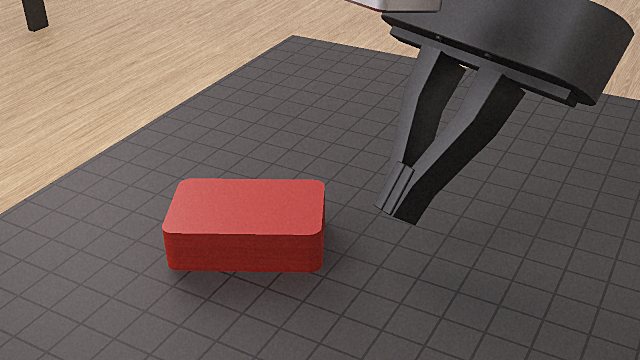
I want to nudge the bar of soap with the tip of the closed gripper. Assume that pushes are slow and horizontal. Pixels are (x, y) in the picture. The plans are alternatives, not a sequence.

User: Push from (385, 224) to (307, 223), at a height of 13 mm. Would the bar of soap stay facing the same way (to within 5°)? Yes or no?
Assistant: Yes

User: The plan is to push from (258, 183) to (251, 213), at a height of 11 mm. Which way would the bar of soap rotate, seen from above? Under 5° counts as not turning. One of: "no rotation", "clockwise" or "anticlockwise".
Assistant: no rotation

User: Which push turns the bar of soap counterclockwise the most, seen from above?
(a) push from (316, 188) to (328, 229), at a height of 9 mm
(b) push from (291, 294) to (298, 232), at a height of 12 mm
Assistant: (b)

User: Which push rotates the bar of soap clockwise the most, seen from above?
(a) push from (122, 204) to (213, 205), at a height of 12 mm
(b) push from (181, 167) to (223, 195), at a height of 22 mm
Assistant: (a)
